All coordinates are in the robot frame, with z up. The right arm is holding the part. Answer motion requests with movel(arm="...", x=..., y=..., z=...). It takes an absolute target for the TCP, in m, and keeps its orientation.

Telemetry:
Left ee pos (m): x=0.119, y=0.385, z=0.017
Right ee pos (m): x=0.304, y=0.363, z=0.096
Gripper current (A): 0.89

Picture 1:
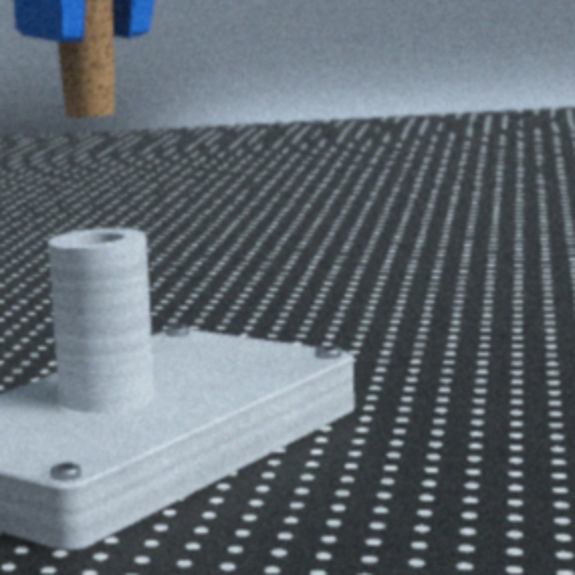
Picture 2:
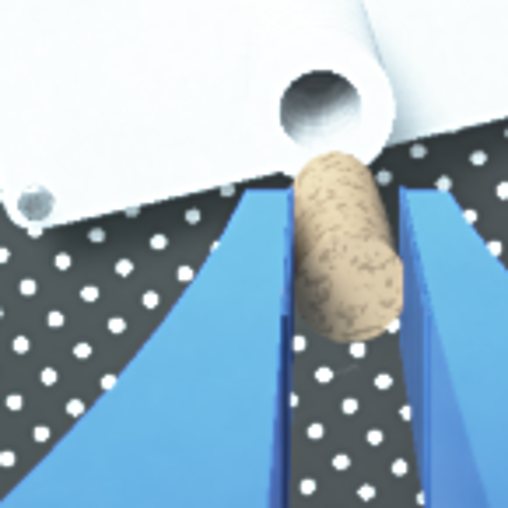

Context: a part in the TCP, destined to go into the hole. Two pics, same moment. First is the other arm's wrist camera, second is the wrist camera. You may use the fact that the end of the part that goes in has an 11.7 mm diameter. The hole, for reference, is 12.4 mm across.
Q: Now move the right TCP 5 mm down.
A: movel(arm="right", x=0.304, y=0.363, z=0.091)
